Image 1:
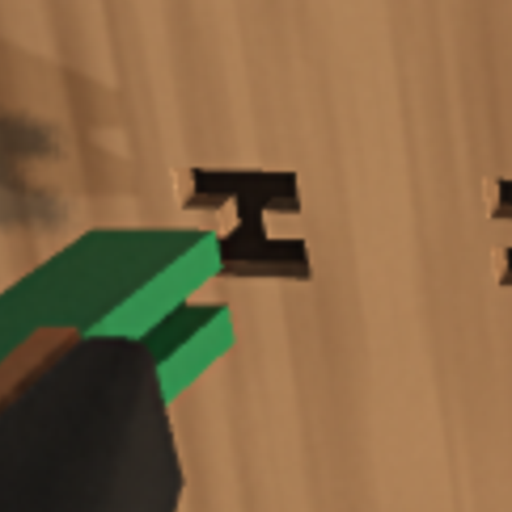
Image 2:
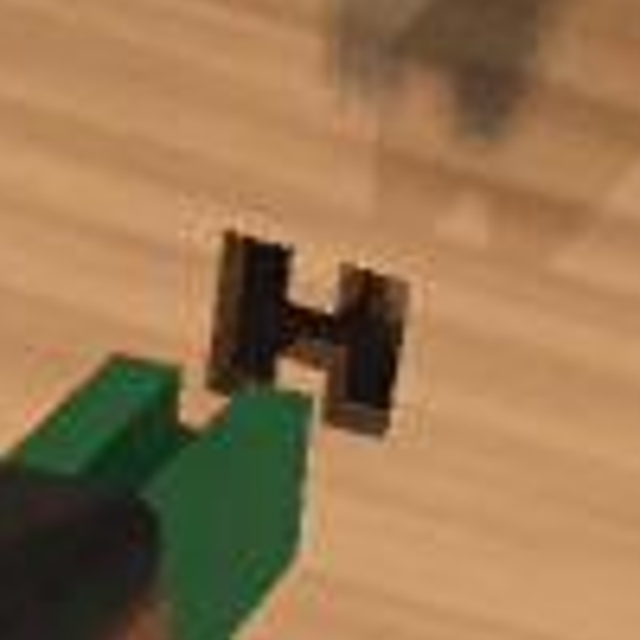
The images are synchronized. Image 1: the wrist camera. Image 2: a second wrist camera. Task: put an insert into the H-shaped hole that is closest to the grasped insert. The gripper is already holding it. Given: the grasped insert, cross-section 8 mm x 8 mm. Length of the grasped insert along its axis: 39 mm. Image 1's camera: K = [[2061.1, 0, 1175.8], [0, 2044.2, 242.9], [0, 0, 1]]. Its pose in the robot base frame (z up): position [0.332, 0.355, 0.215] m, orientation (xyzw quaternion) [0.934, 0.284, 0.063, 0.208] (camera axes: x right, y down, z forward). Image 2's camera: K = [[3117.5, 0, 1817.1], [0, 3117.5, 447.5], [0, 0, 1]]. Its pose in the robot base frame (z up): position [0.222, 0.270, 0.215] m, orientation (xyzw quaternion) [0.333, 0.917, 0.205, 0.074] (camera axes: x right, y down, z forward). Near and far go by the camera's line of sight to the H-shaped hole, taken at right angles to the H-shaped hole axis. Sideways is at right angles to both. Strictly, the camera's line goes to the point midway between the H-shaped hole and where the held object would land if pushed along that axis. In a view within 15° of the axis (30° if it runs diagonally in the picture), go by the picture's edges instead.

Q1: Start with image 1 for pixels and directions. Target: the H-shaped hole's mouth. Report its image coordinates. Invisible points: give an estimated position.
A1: [242, 224]

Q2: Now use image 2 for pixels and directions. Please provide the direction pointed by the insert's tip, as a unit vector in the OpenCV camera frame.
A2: [-0.07, -0.43, 0.90]

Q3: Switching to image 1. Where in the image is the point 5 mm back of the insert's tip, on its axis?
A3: [130, 313]

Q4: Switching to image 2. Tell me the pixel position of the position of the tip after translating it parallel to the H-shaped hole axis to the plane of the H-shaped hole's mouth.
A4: [329, 344]

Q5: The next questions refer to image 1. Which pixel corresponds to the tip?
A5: [167, 283]

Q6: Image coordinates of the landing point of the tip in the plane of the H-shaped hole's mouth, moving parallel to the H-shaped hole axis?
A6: [240, 211]

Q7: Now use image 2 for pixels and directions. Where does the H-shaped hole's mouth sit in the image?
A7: [306, 336]

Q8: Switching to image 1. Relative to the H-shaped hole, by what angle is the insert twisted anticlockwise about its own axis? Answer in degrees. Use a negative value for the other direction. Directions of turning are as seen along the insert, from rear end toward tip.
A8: 2

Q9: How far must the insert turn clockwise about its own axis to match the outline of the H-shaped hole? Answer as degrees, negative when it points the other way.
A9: 2

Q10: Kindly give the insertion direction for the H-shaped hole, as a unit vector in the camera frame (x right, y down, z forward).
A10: [0.00, -0.42, 0.91]

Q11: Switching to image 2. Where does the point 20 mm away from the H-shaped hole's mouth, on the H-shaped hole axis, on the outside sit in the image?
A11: [87, 532]

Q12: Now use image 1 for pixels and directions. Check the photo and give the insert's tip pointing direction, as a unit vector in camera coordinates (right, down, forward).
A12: [0.01, -0.36, 0.93]

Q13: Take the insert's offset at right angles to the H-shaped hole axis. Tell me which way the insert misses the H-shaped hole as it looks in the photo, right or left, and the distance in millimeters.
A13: Left, 0.7 millimeters

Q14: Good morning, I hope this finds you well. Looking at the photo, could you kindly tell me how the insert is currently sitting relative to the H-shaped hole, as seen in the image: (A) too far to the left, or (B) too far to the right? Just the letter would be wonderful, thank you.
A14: A

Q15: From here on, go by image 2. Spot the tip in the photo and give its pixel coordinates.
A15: [212, 450]

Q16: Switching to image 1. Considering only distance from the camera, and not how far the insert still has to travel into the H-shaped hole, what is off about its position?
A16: It is too close to the camera

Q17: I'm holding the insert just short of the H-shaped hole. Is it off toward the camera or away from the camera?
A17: It's off toward the camera.

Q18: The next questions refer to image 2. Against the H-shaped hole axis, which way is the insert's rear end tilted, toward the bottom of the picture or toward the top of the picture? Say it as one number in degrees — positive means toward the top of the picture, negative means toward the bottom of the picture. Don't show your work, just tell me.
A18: -3
